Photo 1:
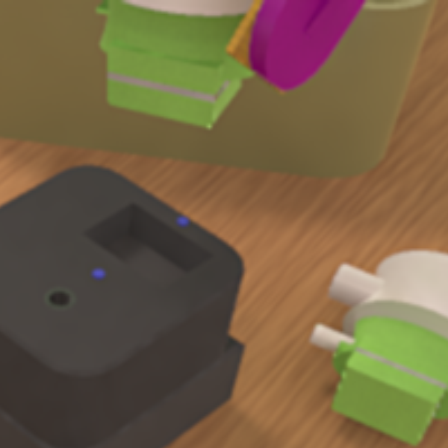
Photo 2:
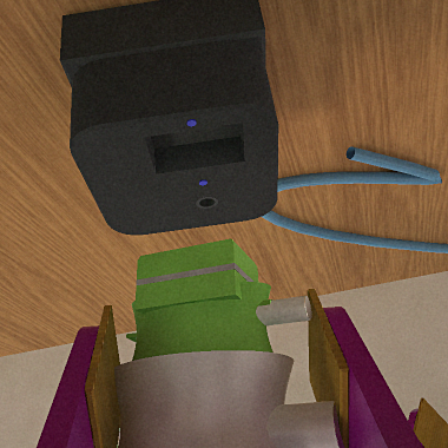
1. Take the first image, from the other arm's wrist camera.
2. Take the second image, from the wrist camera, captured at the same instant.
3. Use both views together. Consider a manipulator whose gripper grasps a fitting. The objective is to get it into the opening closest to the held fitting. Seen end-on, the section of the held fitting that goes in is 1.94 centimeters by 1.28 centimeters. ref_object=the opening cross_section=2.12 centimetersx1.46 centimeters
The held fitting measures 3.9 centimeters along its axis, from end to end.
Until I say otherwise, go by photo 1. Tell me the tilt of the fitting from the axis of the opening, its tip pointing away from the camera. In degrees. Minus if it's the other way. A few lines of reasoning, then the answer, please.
If it were straight, the fitting would be seen about 59° from end-on
It's seen about 61° from end-on
Its back end leans 61 - 59 = 2° further from the camera, so its tip points nearer to the camera
=> -2

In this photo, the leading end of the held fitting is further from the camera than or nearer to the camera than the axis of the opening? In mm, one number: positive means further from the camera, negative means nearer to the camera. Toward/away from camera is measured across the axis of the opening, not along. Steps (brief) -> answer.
Photo 1: tip at (173,98), opening at (147,244)
Photo 2: tip at (198,259), opening at (196,149)
Let g be the gap along the axis, d the offset away from photo 1's camera, and s the offset to the right in photo 1
s ≈ 0.2 mm
In photo 1 it looks 24.5 mm out along the axis: 0.79 g + 0.61 d = 24.5
In photo 2 it looks 20.9 mm out along the axis: 0.81 g - 0.46 d - 0.37 s = 20.9
Solving: g = 28.1 mm, d = 3.8 mm
=> 3.8

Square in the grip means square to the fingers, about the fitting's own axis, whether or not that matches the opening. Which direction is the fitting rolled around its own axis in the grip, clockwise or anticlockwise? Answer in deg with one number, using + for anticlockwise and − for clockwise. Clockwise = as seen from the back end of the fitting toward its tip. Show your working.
Across its tip, its midline runs from (124,87) to (223,109)
Square in the fingers, that would run from (136,78) to (211,118)
So it's rolled about 22° anticlockwise
=> 22

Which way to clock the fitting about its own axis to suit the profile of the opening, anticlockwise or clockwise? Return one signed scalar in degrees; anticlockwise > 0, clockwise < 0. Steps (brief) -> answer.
Across its tip, its midline runs from (124,87) to (223,109)
Matched to the opening, that would run from (134,80) to (214,117)
So it's rolled about 18° anticlockwise
=> -18

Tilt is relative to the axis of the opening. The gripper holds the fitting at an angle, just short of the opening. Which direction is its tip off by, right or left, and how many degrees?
Right, 5 degrees

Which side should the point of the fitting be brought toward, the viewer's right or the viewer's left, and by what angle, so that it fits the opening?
The viewer's left, 5°
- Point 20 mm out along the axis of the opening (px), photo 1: (163,151)
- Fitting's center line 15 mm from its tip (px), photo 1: (179,11)
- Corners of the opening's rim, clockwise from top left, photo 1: (81,233), (133,202), (214,255), (162,289)
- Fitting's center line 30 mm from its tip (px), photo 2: (199,430)
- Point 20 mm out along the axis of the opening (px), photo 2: (206,228)
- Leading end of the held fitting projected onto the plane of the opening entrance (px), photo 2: (185,142)
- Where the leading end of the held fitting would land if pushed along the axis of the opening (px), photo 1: (150,232)

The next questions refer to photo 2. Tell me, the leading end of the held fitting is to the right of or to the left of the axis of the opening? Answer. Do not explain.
Left
